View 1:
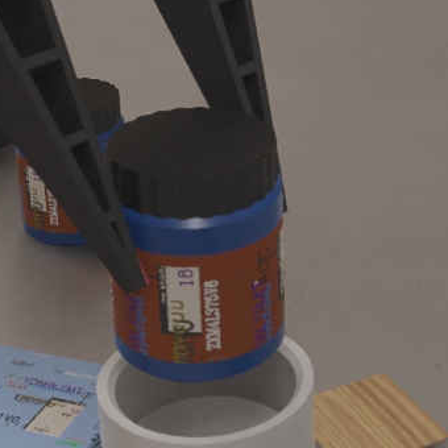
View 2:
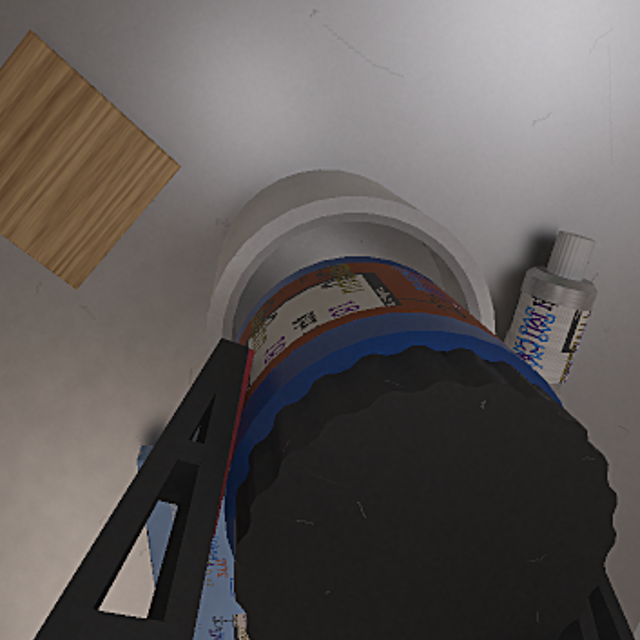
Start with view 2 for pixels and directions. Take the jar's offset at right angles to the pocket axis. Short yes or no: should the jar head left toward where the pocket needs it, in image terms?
No
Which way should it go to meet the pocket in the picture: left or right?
Right
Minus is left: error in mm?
-2.8 mm
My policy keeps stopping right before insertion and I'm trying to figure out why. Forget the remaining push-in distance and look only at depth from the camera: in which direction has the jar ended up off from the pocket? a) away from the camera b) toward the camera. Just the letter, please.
a
